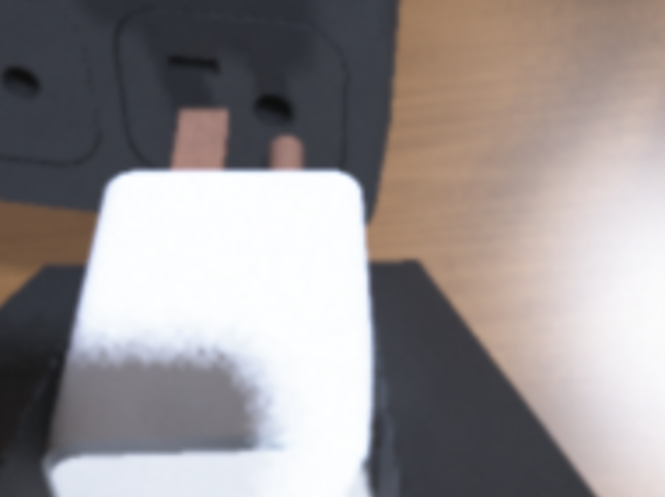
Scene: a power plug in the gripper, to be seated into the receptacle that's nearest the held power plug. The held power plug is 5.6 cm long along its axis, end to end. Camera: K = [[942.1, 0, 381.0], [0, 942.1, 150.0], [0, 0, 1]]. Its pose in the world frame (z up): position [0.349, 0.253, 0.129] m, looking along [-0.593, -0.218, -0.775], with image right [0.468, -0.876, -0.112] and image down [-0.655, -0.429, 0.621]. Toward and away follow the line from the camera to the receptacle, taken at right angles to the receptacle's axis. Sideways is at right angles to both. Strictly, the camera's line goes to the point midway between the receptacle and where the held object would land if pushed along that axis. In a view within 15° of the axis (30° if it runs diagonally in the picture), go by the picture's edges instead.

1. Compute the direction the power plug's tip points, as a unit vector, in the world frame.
[-0.06, 0.17, -0.98]
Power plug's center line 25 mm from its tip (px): (235, 279)
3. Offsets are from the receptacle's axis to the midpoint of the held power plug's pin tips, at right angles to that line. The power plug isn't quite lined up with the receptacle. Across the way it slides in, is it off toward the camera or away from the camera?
away
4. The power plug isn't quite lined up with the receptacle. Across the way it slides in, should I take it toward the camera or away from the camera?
toward
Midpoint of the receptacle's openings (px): (232, 106)
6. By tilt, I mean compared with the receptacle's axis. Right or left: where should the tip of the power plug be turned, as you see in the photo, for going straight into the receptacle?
right
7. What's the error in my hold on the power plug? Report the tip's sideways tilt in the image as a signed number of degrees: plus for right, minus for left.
-10°
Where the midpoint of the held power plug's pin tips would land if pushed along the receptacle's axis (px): (250, 130)
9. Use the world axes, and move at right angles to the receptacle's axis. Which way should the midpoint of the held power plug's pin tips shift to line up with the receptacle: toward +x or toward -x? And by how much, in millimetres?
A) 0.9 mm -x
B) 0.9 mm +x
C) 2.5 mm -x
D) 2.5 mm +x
D
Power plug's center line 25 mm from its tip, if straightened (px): (198, 275)
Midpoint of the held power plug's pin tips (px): (244, 147)
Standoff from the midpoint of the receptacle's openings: 4.1 mm
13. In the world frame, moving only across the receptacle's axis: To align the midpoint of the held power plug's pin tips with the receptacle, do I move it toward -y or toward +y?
+y
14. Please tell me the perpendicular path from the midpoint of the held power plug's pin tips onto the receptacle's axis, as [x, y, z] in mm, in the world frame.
[2.5, 4.0, 0.0]
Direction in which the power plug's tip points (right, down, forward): [-0.07, -0.64, 0.76]
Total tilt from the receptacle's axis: 10 deg
